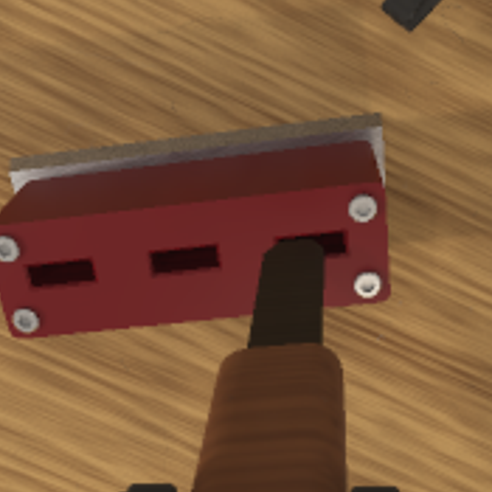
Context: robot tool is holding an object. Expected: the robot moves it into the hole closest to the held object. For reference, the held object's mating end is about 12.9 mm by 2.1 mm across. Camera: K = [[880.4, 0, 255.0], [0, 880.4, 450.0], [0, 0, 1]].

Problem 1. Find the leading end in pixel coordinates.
[295, 242]
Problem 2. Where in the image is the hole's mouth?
[311, 247]
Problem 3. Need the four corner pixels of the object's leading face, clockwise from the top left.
[279, 241], [310, 238], [311, 242], [279, 245]
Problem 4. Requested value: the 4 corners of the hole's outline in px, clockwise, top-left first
[276, 239], [344, 232], [346, 254], [279, 261]
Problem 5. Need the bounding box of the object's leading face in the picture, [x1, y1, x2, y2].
[279, 238, 311, 245]
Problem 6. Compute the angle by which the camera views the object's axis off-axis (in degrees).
20
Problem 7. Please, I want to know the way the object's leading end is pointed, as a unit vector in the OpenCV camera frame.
[0.07, -0.55, 0.83]
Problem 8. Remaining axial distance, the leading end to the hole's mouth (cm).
1.5 cm
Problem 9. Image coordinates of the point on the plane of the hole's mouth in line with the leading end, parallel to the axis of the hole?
[295, 221]
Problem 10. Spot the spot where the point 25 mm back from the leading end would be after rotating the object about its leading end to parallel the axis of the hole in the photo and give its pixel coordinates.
[295, 284]
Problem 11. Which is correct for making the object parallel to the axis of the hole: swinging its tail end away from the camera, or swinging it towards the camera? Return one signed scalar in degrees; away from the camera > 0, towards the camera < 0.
-1
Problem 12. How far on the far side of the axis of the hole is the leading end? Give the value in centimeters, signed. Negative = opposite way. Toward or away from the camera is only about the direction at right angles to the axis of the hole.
-0.6
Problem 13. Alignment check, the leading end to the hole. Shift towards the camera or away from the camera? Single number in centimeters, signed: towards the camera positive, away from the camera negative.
-0.6
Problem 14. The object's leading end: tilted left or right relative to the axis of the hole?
Right
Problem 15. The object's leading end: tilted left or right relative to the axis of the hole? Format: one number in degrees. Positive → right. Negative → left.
2
